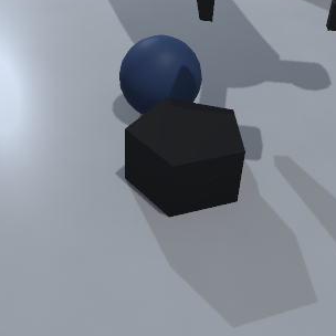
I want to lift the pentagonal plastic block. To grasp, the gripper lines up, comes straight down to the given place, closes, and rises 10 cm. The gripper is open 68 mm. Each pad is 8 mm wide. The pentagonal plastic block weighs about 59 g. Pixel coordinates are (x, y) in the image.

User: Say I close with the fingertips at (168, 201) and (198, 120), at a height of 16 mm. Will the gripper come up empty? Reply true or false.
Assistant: false
